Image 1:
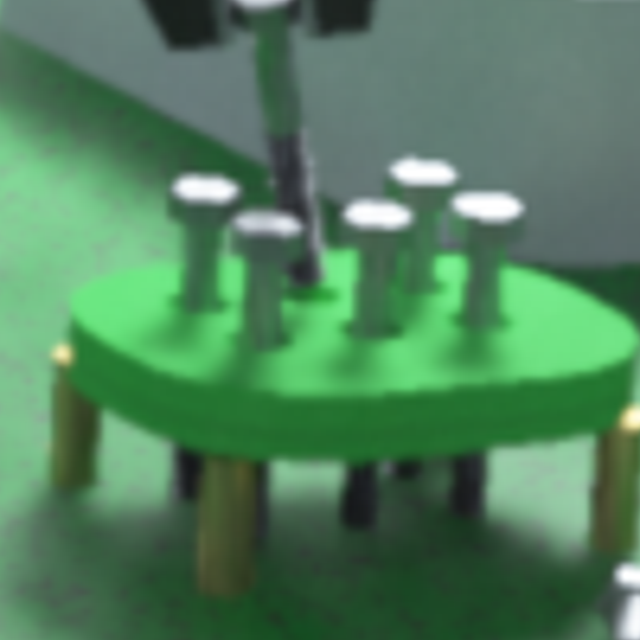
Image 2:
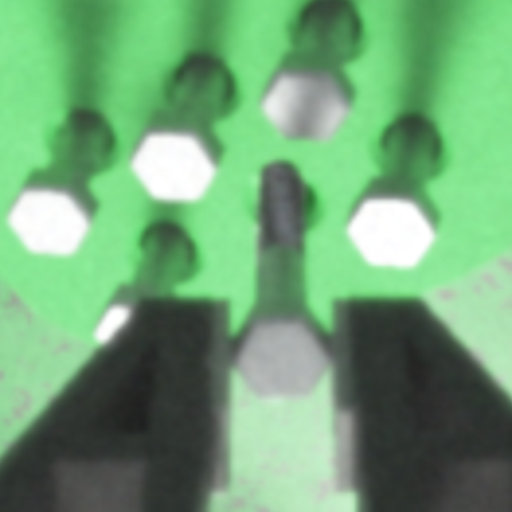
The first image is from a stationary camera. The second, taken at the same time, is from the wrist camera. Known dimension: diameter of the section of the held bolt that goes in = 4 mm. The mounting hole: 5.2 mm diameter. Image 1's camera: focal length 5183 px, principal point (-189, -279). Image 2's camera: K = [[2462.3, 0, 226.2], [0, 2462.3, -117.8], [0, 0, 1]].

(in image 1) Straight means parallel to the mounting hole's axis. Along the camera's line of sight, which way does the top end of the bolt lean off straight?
Toward the camera

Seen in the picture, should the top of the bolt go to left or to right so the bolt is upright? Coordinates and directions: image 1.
right

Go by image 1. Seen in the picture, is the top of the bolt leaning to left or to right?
left

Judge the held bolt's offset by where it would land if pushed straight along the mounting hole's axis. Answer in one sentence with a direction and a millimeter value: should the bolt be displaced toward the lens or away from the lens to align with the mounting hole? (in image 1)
It should be displaced 4 mm away from the lens.

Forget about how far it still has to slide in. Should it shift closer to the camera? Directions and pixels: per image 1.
No
